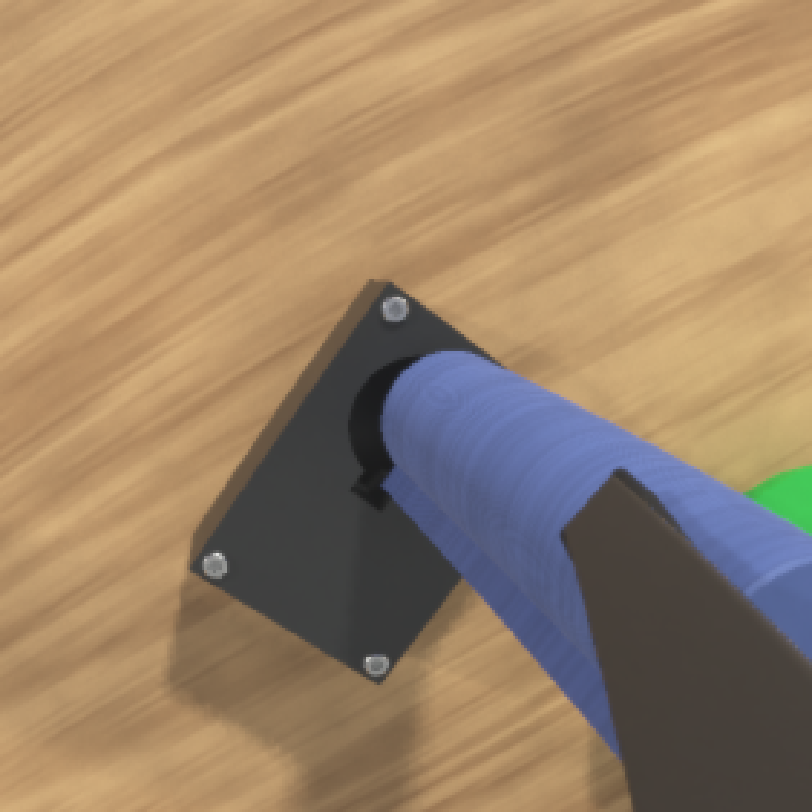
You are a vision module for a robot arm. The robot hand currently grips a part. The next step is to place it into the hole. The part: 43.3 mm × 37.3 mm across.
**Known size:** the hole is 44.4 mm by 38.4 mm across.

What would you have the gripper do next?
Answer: Tilt the part's tail end 7° to the left and 5° toward the top of the picture, pivoting on its tip. Shift the part 6.7 mm to the left and 2.8 mm toward the bottom of the picture. Then guide it straight in.
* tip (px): [448, 419]
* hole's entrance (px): [419, 426]
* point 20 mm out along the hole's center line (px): [436, 439]
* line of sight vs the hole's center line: 15°

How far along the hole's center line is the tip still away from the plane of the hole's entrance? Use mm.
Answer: Unclear from nearly end-on: roughly 0 to 22 mm. A side view would help.
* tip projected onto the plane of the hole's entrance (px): [444, 416]
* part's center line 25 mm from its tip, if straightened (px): [472, 435]
